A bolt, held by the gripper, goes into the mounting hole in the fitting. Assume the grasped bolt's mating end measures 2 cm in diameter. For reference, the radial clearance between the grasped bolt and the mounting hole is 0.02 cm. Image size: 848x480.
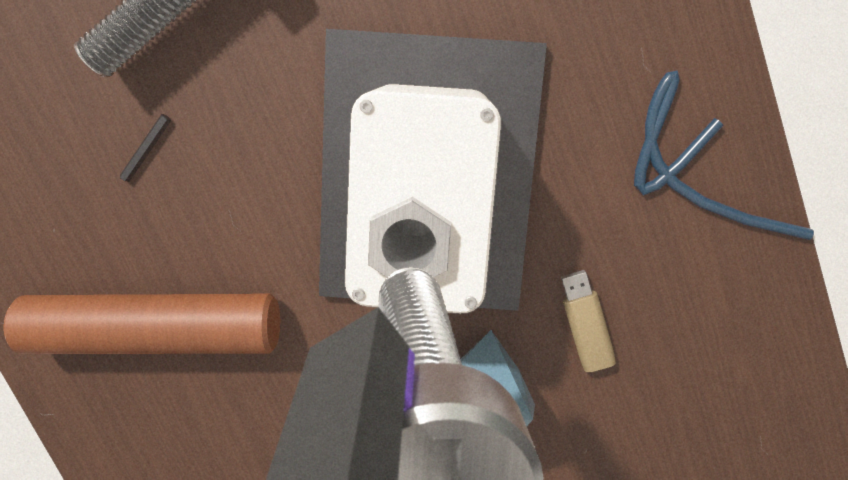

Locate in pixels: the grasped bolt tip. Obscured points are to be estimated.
(409, 295)
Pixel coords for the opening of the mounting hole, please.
(408, 246)
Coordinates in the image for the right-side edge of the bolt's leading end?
(437, 300)
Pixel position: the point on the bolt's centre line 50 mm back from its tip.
(423, 376)
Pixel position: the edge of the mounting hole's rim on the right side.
(435, 251)
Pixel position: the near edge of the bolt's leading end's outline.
(415, 269)
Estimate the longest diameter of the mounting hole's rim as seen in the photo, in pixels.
55 px
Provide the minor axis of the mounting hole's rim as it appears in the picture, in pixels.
53 px
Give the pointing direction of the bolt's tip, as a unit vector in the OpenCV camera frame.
[-0.08, -0.32, 0.94]
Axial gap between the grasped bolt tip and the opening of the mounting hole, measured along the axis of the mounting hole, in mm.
43.0 mm
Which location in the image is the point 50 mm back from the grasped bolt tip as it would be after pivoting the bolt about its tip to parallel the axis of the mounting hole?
(397, 364)
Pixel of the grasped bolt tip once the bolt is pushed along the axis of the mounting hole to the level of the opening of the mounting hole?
(416, 257)
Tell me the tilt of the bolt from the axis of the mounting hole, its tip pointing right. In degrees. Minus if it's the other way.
-8
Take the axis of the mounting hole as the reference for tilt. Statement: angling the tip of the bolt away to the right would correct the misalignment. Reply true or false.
true
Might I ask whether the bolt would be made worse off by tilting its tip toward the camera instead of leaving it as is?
Yes
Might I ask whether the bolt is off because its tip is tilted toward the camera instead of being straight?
Yes
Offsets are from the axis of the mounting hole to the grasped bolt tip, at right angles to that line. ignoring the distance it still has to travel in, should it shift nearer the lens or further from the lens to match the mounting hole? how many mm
nearer the lens, 3.8 mm
